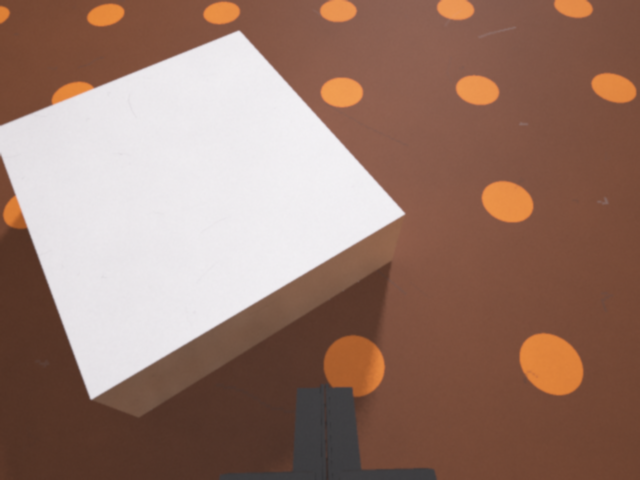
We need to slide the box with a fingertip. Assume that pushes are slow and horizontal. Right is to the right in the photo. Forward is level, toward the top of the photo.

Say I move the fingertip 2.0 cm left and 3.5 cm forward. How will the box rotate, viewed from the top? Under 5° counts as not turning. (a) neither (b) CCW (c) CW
a

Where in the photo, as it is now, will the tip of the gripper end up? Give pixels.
[248, 267]

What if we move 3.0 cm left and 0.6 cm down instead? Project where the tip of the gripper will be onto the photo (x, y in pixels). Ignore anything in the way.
[196, 413]
